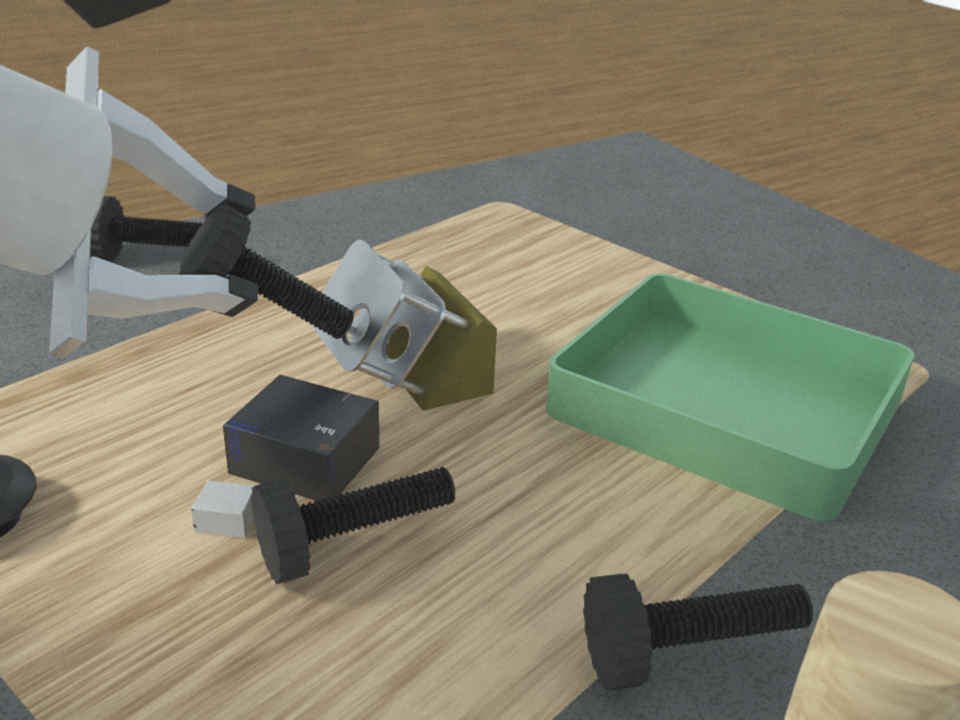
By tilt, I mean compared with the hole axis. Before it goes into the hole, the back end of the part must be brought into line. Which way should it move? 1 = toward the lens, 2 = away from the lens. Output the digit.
1
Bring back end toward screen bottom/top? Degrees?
Toward screen bottom, 7°
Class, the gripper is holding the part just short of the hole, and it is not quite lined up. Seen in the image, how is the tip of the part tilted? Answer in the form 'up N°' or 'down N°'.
down 7°
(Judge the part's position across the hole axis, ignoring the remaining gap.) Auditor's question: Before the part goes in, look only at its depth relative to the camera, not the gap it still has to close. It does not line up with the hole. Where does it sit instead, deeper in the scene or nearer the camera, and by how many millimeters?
Deeper in the scene, 3.7 mm
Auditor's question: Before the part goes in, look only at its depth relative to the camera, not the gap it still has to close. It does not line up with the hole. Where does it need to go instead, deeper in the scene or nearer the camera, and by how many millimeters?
Nearer the camera, 3.7 mm
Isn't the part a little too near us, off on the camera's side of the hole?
No
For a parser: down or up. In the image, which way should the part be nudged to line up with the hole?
up
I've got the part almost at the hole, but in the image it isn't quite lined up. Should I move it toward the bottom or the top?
top
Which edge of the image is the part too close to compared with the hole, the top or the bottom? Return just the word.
bottom
